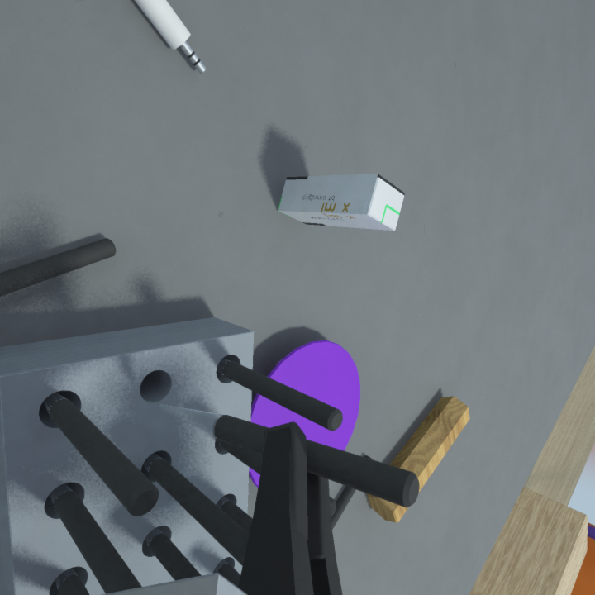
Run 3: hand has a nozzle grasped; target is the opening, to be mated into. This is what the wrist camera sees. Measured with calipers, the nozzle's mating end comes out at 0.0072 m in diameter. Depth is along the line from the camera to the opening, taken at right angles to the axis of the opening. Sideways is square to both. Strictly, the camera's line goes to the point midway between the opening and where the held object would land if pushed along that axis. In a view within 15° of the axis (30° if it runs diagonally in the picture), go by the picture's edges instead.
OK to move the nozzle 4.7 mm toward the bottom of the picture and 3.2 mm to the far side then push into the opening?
Not yet. That move goes the wrong way. Swing the nozzle's tail end 10° toward the bottom of the picture, pivoting on its tip. Move the nozzle 4.7 mm toward the top of the picture and 3.2 mm to the far side. Then slide it straight in.
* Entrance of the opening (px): (156,386)
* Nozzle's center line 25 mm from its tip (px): (207,421)
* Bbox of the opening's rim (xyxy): [140, 370, 171, 402]
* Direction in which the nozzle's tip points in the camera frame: [-0.79, -0.05, 0.62]
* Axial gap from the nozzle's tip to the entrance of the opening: 15.1 mm
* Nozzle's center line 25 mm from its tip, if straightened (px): (198,433)
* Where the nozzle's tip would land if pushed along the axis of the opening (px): (142,392)
